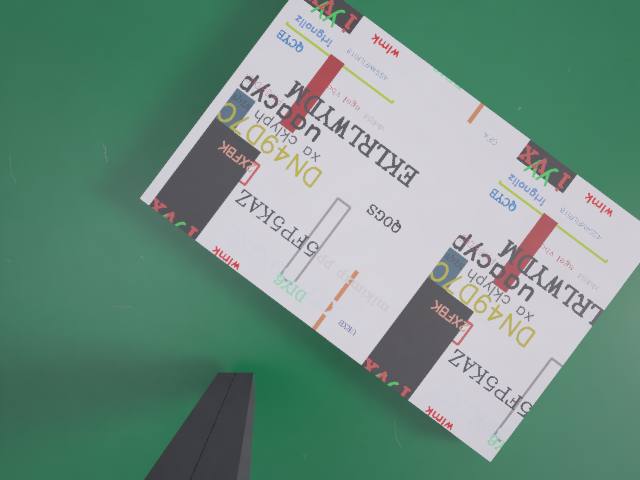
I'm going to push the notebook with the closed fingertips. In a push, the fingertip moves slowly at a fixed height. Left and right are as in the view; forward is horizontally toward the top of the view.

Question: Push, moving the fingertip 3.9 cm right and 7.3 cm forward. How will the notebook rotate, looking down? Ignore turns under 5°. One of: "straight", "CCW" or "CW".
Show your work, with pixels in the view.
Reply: The push goes from [237, 382] to [364, 147].
In the view, it goes mostly up.
The center of mass is at [395, 218].
The push's line passes left of the center of mass.
Pushing up, left of the center of mass, turns it clockwise.
Answer: CW

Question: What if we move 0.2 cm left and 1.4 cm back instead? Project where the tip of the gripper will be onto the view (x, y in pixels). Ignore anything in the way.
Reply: [233, 427]

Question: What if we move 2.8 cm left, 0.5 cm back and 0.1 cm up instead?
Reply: [146, 401]

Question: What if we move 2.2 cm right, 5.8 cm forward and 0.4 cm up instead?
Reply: [308, 192]
